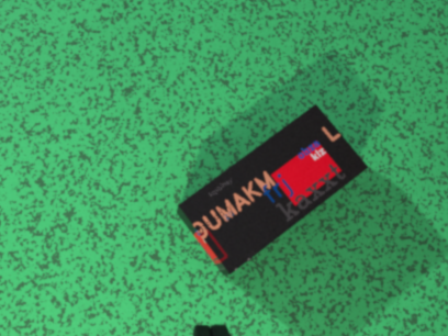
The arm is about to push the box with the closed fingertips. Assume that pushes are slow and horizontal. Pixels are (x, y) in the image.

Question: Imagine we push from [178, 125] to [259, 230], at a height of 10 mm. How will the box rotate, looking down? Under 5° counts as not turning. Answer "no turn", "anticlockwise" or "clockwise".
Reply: anticlockwise
